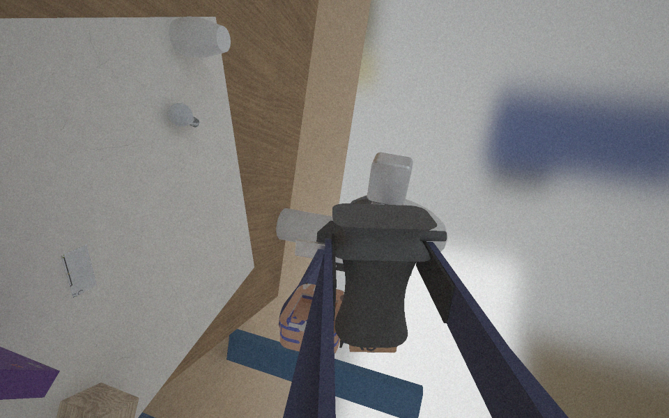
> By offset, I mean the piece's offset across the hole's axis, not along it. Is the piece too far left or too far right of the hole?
right

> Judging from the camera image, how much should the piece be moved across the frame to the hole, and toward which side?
30 mm toward the left

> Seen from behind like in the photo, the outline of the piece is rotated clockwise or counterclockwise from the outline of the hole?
counterclockwise

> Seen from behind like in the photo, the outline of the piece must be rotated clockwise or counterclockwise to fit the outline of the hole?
clockwise

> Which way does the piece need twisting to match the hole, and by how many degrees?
Clockwise, 15°

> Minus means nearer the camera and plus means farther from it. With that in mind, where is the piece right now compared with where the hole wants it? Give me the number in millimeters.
-17 mm

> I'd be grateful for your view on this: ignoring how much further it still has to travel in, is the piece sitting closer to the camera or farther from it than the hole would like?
closer
